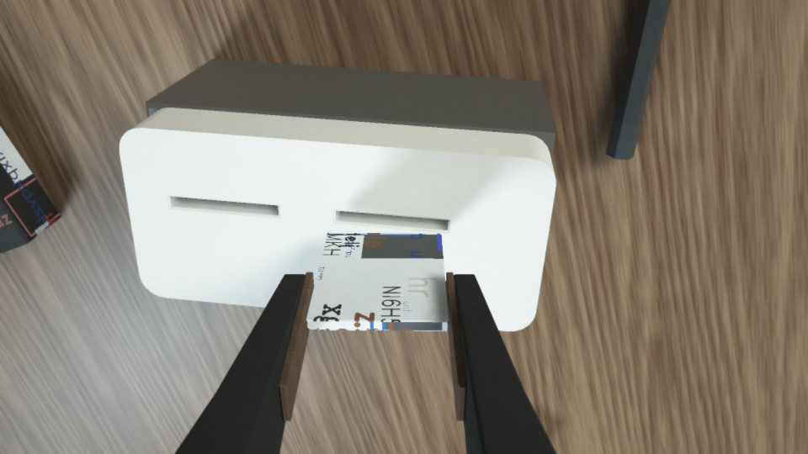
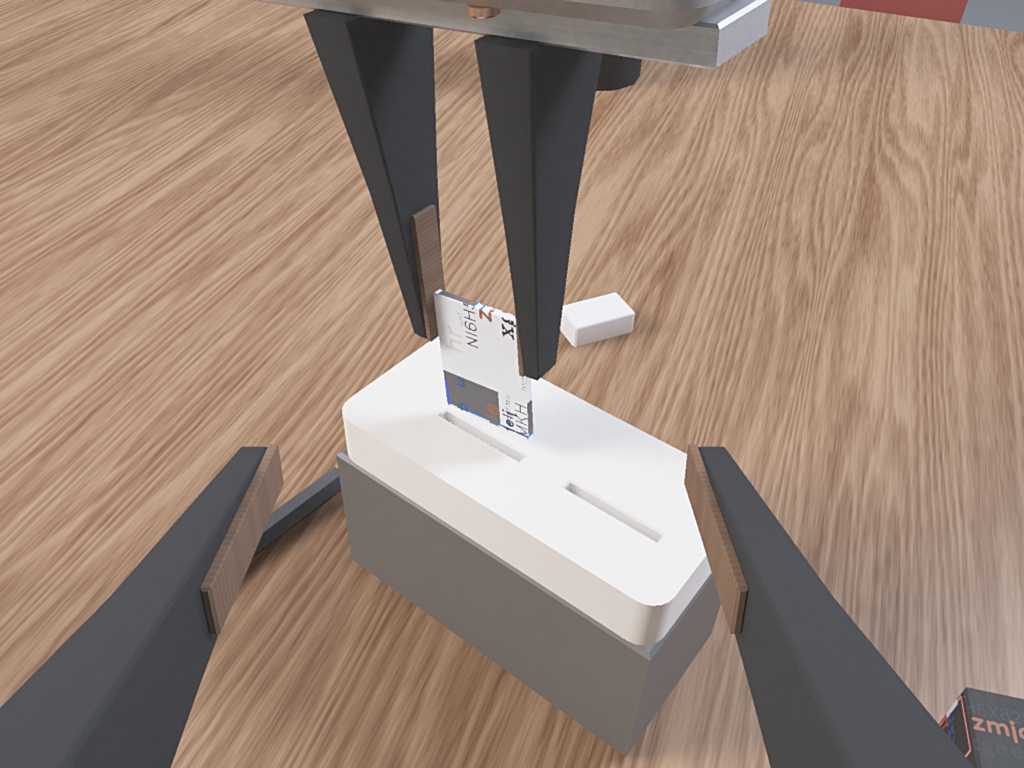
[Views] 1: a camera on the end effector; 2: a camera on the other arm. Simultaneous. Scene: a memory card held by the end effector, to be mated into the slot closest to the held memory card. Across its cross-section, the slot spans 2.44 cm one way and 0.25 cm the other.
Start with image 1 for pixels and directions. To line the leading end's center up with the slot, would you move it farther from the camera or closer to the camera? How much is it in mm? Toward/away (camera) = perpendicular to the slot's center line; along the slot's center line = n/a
1.8 mm closer

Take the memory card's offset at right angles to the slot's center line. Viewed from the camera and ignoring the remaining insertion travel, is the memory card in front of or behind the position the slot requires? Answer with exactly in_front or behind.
behind

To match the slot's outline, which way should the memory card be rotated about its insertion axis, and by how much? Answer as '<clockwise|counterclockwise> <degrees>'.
clockwise 2

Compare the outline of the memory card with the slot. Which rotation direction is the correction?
Clockwise

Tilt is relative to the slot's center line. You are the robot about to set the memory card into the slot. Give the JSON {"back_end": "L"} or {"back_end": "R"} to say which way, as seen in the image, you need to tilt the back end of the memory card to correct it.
{"back_end": "L"}

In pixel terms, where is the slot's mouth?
(391, 221)

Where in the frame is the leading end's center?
(384, 236)

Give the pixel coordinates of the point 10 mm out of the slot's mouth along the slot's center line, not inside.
(385, 243)

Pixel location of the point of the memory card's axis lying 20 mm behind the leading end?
(380, 287)

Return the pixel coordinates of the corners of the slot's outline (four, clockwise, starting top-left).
(335, 211), (448, 221), (447, 231), (335, 221)

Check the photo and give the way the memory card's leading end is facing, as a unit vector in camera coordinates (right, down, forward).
[0.01, -0.46, 0.89]

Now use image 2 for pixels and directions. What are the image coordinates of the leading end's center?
(489, 419)

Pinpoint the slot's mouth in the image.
(481, 434)

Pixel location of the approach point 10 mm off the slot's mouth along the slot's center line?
(482, 403)

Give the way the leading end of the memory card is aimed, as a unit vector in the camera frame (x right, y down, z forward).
[0.05, 0.79, 0.62]

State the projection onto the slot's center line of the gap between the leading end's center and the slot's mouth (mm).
4.2

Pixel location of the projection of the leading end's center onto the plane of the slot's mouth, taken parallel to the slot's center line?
(489, 432)

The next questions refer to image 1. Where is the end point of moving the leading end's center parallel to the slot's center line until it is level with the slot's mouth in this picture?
(387, 227)

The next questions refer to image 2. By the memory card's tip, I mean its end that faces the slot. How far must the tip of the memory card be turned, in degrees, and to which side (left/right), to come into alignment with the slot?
4 degrees, left

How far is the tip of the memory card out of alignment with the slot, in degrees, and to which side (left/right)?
4 degrees, right
